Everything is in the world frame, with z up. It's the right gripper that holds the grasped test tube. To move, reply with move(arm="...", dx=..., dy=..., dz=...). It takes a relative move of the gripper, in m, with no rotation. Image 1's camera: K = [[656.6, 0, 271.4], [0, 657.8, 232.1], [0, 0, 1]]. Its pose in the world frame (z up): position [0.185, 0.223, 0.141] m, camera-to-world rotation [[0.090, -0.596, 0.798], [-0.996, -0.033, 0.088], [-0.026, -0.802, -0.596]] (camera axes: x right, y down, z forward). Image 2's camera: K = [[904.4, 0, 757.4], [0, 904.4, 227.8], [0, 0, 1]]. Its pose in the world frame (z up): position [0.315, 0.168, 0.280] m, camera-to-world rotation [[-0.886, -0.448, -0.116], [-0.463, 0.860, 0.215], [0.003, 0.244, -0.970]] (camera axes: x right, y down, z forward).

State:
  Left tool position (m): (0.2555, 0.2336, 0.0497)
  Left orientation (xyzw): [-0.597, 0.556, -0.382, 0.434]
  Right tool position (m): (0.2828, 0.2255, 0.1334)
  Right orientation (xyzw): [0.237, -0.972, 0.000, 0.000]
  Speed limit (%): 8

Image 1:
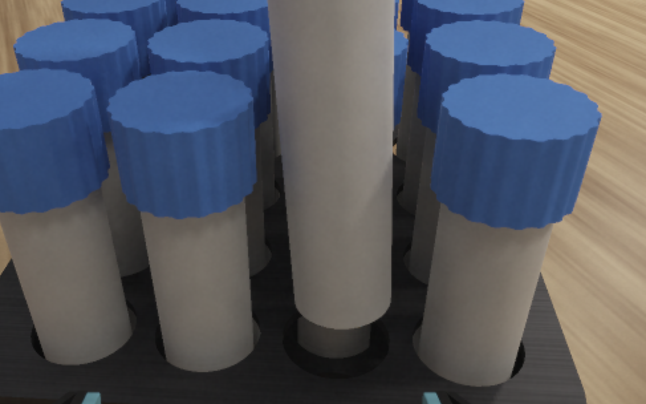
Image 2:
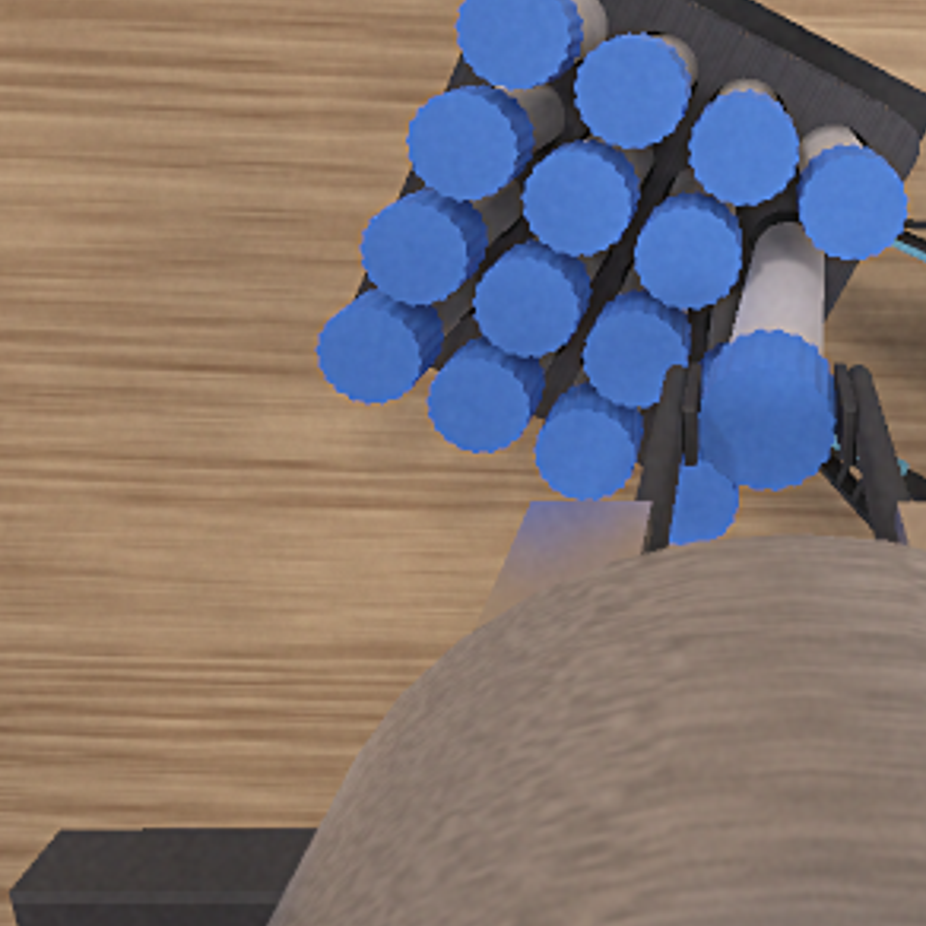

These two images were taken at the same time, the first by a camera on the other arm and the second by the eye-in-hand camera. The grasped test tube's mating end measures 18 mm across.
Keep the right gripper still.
move(arm="right", dx=0.0000, dy=0.0000, dz=0.0000)
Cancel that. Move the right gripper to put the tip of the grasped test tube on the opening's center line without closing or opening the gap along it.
move(arm="right", dx=-0.0003, dy=0.0010, dz=0.0000)
